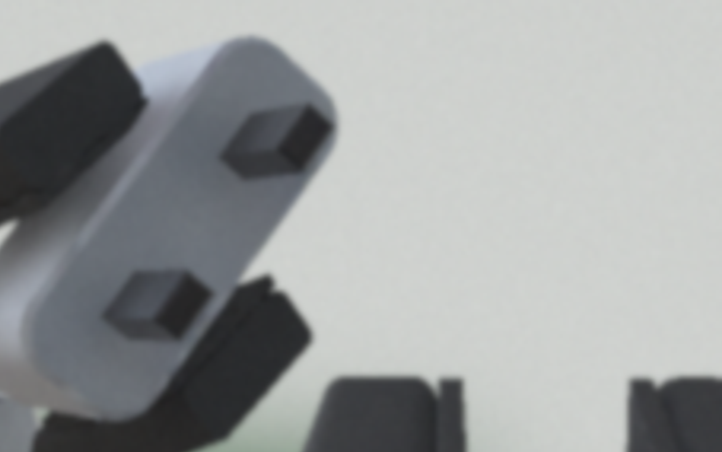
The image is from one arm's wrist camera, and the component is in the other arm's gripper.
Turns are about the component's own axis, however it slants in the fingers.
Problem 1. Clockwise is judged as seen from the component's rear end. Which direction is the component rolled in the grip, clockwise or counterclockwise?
Clockwise

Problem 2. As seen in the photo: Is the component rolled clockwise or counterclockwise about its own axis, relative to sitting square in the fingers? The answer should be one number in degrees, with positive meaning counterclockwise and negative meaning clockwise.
15.0

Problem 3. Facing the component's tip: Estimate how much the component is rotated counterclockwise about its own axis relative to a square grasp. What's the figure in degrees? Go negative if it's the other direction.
15.0

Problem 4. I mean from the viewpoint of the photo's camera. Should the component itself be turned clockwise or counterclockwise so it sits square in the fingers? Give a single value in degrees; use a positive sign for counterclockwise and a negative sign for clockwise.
-15.0
